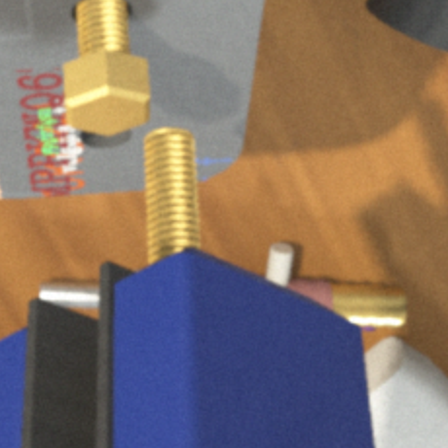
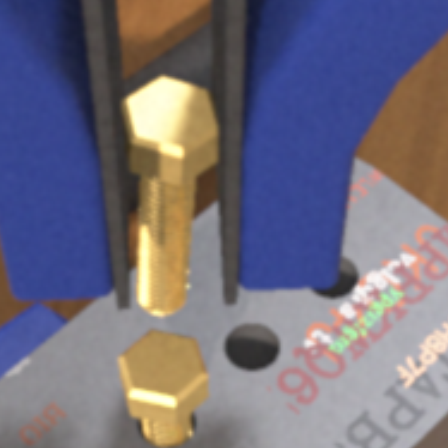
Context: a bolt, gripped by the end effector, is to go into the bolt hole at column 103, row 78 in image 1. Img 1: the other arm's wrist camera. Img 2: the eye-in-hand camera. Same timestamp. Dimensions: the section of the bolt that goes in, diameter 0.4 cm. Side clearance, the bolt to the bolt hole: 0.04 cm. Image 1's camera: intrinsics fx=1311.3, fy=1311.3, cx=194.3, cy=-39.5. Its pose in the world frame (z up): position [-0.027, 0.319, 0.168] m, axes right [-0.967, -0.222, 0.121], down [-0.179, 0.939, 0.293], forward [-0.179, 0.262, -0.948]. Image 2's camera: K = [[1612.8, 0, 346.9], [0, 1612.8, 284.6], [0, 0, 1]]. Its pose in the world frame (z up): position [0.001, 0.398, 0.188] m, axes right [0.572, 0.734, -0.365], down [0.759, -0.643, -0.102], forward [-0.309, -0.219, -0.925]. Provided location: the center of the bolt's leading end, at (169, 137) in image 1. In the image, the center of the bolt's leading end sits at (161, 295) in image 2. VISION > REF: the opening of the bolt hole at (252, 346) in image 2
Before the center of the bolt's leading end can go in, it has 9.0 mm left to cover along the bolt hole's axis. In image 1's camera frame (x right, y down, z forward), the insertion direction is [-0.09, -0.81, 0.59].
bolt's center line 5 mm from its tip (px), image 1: (171, 198)
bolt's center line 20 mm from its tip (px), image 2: (170, 134)
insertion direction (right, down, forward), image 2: [-0.06, 0.55, 0.83]
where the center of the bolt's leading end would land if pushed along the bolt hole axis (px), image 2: (165, 355)
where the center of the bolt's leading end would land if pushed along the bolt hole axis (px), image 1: (160, 39)
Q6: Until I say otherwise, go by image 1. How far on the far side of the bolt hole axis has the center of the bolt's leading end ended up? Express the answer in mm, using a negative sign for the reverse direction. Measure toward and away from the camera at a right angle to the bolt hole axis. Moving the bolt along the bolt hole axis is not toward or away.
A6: -5
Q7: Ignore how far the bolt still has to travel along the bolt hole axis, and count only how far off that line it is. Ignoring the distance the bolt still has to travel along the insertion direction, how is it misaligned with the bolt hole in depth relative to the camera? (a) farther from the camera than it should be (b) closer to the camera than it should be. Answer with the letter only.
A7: b
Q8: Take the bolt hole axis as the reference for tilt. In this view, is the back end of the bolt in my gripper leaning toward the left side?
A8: Yes
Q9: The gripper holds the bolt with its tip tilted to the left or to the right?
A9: The tip is tilted to the right.
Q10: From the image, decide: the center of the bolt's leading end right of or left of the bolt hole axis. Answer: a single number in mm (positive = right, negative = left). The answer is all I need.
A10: 5
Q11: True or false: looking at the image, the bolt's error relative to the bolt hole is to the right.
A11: True
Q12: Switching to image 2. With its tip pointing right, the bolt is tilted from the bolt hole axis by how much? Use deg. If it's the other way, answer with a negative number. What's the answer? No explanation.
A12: -4
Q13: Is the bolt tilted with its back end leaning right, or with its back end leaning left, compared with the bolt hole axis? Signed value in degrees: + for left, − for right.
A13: -4
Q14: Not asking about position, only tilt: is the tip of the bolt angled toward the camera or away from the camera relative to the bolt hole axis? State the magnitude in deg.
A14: 0°
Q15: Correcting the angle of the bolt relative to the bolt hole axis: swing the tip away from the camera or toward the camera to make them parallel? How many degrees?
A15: 0°
